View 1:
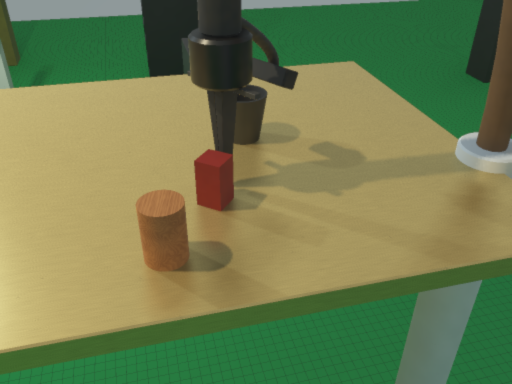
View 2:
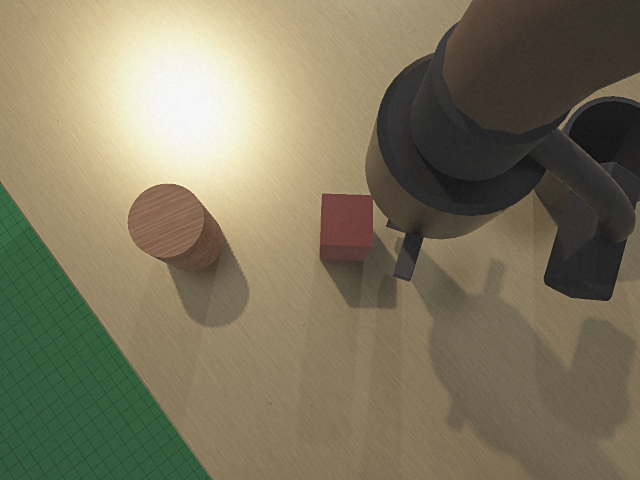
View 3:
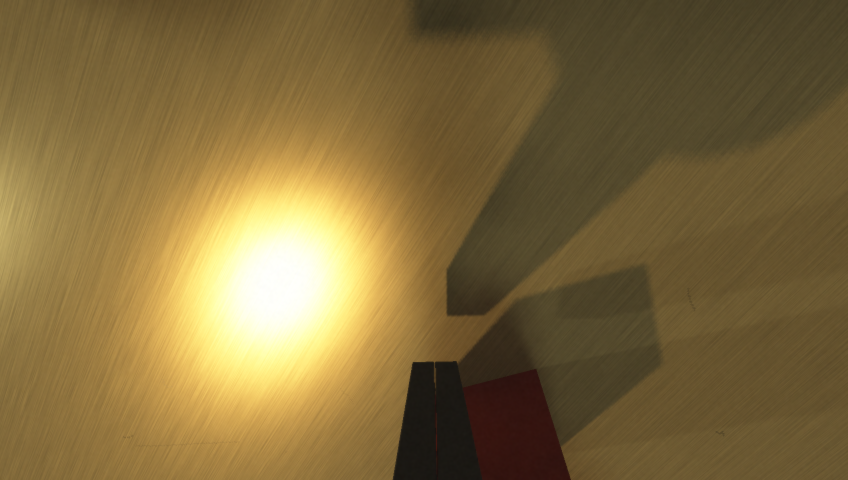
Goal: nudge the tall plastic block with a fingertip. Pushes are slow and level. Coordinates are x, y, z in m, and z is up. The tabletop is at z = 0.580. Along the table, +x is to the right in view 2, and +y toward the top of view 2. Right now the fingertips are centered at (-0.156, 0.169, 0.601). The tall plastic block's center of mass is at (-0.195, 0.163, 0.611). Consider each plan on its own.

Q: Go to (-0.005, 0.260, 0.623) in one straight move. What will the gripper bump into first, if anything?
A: The cup

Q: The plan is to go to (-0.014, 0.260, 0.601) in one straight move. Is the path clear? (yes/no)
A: no
